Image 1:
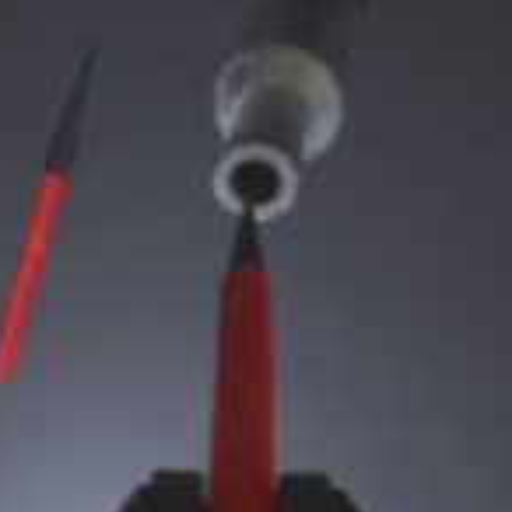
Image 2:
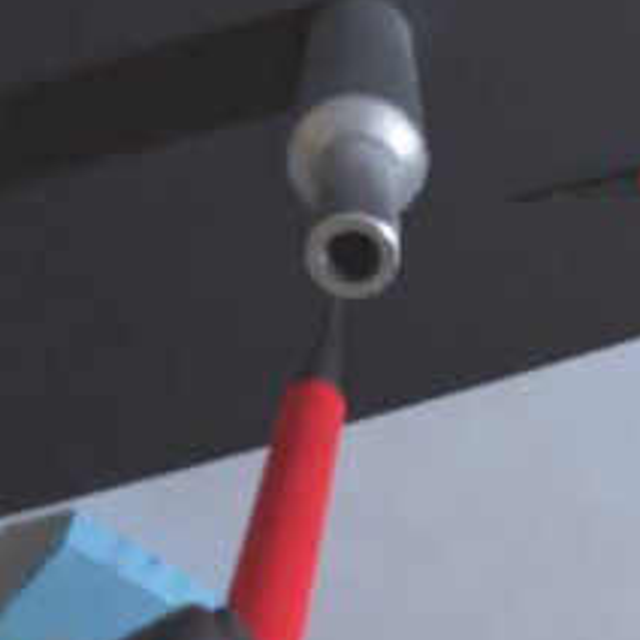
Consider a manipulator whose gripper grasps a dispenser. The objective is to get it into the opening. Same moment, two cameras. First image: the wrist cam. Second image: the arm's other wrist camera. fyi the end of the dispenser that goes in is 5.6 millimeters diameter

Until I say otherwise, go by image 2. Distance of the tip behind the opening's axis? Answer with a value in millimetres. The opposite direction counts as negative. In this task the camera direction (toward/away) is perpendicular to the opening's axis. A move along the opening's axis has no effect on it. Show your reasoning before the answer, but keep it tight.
Image 2: tip at (336,298), opening at (352,257)
Image 1: tip at (248,195), opening at (255,182)
Let g be the gap along the axis, d the offset away from image 2's camera, and s the offset to the right in image 2
s ≈ -1.8 mm
In image 2 it looks 5.5 mm out along the axis: 0.45 g + 0.89 d + 0.01 s = 5.5
In image 1 it looks 2.2 mm out along the axis: 0.4 g - 0.29 d + 0.87 s = 2.2
Solving: g = 10.2 mm, d = 1.1 mm
=> +1.1
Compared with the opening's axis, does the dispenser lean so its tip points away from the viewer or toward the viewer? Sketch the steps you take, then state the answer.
If it were straight, the dispenser would be seen about 29° from end-on
It's seen about 24° from end-on
Its rear end leans 29 - 24 = 5° toward the viewer, so its tip points away from the viewer
=> away
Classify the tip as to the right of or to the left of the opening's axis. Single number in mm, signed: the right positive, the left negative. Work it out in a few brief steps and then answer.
Tip at (336,298), opening at (352,257)
Gap along the axis ≈ 10.3 mm
Pushed straight in, it lands at (338,263)
Its miss has a component of 13.0 px to the left
Scale that way ≈ 7.07 px/mm
Offset = 13.0 / 7.07 = 1.8 mm
=> -1.8
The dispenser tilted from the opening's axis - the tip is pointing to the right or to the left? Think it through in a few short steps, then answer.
Tip at (336,298)
50 mm back along its center line: (288,513)
If it were straight, that would be at (313,556)
The difference has a component of 27.4 px to the left
At about 10.77 px/mm, that's 27.4 / 10.77 = 2.5 mm
Its rear end leans asin(2.5 / 50) = 3° that way, so its tip points to the right
=> right
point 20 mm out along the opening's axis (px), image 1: (239,234)
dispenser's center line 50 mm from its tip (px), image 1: (243,370)
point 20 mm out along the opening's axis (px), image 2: (348,329)
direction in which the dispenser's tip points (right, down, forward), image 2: [0.23, -0.45, 0.86]
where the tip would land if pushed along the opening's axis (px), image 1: (256,170)
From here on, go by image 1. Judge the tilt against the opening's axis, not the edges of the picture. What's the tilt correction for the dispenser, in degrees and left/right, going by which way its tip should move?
6° right
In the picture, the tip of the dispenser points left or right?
left
